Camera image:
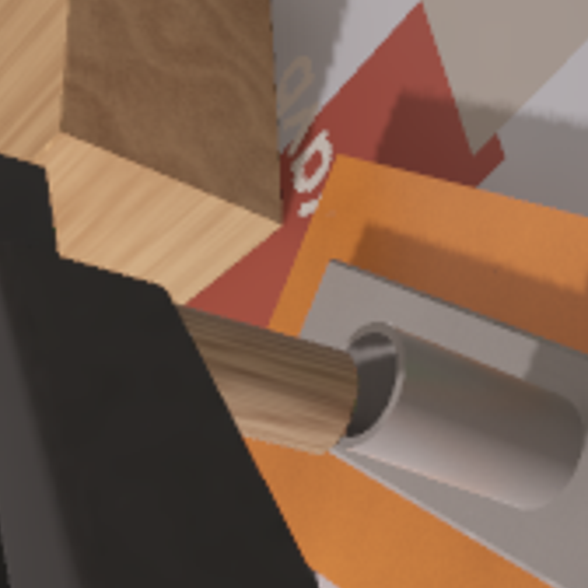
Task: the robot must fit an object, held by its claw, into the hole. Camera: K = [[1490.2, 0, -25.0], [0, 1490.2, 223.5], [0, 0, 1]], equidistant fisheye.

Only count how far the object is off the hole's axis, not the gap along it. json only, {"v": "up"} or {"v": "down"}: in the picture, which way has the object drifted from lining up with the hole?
{"v": "down"}

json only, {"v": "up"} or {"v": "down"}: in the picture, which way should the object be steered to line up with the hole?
{"v": "up"}

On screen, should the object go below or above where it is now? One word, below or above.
above

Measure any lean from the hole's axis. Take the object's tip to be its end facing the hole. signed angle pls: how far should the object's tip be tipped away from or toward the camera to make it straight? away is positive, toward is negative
+9°

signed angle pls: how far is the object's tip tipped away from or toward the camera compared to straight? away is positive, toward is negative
-9°

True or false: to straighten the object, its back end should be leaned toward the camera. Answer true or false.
true

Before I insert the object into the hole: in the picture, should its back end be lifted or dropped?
Lifted
